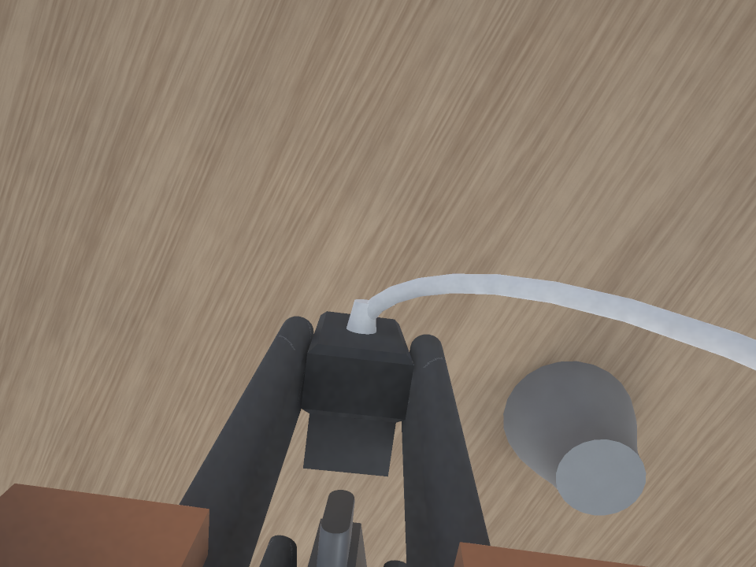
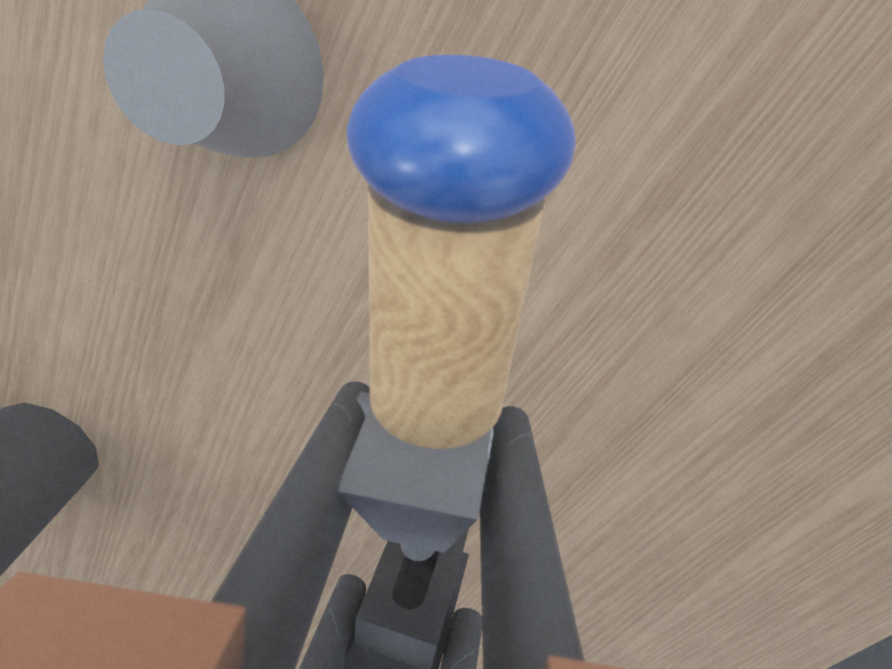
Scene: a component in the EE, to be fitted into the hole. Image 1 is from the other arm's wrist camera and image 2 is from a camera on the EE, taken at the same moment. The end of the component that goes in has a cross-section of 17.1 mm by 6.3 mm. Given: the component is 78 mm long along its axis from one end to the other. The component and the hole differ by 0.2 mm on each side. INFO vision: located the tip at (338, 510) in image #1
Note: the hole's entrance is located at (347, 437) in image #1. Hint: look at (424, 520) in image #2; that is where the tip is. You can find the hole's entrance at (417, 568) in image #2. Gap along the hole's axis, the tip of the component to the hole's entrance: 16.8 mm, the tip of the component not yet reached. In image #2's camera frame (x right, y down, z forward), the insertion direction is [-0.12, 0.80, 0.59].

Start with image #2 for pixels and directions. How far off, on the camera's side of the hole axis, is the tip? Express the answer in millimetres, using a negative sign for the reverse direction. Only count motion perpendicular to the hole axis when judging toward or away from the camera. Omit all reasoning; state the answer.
0.4
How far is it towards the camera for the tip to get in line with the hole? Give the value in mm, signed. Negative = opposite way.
-0.4
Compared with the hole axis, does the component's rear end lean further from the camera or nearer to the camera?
Nearer
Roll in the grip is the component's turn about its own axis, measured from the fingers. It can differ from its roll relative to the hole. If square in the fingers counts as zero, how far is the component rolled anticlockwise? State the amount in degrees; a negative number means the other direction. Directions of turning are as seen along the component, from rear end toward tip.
-5
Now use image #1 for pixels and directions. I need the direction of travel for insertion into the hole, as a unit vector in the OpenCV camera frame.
[0.13, -0.98, -0.15]
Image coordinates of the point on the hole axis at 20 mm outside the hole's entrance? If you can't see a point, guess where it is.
(336, 521)
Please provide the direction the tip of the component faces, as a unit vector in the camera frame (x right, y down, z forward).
[0.10, -0.99, -0.11]
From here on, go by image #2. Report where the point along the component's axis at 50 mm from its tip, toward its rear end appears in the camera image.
(446, 301)
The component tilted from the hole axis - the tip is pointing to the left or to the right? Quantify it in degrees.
Right, 2°
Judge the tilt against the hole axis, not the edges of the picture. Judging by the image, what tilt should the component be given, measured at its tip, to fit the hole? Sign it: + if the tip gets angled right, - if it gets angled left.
-2°
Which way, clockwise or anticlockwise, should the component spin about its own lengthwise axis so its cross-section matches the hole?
Clockwise
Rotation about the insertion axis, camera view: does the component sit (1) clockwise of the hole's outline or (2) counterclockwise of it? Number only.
2
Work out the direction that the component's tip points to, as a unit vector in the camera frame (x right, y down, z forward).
[-0.08, 0.78, 0.62]
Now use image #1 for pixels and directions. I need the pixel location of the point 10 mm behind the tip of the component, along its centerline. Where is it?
(334, 552)
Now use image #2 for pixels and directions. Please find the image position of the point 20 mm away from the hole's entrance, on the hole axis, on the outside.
(427, 508)
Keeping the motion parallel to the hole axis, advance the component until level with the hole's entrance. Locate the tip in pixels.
(416, 569)
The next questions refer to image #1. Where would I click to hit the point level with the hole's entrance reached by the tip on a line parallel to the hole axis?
(348, 438)
